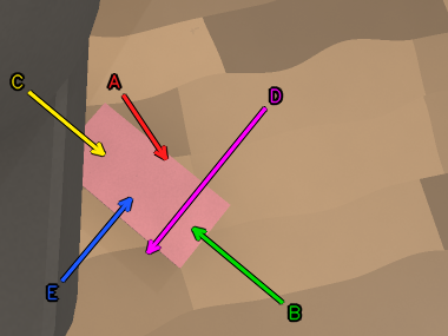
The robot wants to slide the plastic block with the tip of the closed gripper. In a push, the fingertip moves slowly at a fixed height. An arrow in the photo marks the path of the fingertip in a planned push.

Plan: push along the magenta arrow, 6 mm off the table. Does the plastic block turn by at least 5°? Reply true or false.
true
